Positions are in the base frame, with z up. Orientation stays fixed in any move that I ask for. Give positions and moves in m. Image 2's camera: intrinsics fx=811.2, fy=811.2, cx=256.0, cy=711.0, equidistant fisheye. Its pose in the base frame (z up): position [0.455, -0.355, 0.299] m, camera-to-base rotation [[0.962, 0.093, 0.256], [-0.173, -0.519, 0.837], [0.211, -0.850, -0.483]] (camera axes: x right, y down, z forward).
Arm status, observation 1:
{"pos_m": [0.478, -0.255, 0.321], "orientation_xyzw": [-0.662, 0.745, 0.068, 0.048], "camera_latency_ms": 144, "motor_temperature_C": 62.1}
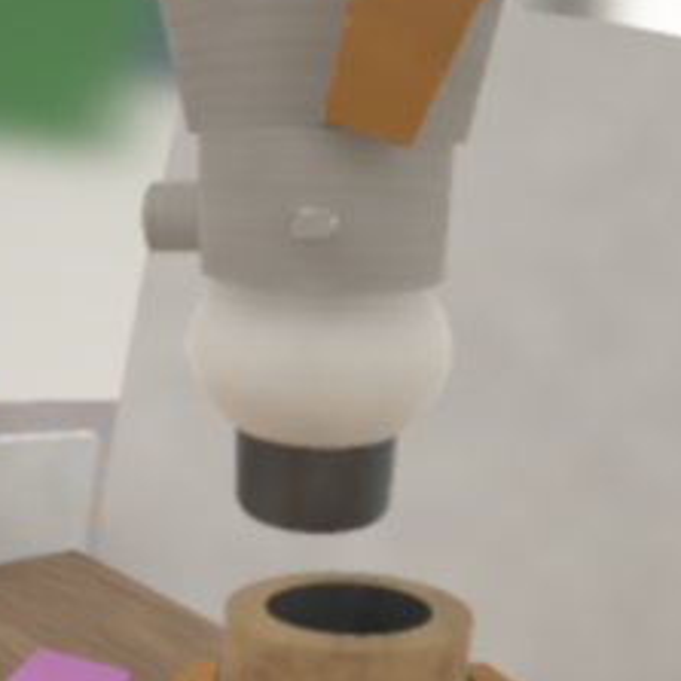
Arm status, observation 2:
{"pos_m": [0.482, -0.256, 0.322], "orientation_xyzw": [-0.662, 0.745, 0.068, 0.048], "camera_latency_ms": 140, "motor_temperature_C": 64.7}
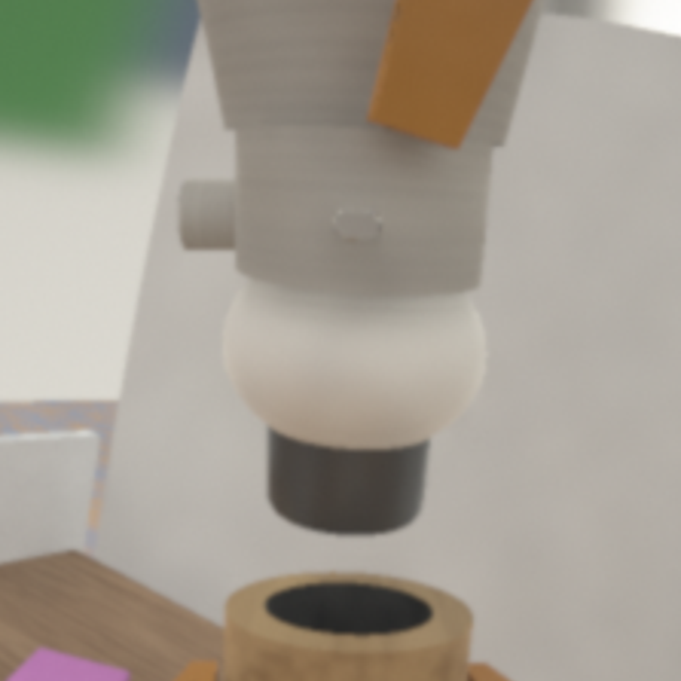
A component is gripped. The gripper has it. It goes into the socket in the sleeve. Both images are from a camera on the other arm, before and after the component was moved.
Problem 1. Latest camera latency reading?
140 ms
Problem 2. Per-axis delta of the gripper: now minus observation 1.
[0.004, -0.001, 0.001]
